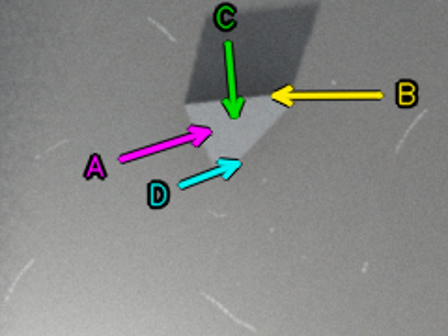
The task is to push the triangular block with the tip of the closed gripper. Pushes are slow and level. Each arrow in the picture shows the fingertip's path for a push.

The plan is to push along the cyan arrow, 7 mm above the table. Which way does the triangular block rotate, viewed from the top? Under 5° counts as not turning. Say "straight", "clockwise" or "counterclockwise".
counterclockwise
